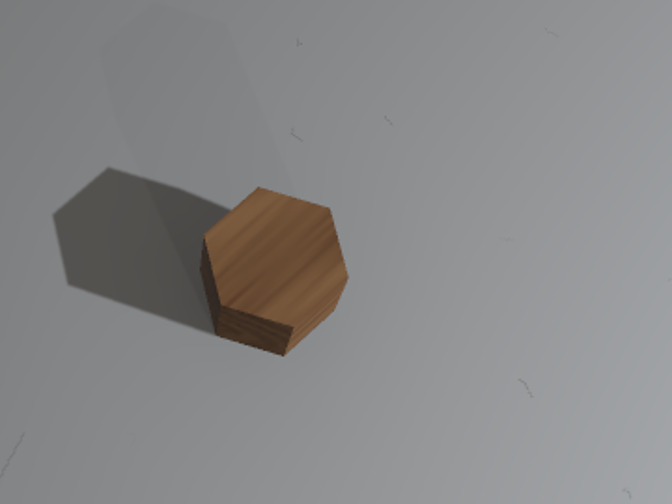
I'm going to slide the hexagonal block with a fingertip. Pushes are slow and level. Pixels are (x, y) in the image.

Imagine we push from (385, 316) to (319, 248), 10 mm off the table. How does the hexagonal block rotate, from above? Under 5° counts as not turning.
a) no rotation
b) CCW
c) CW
b
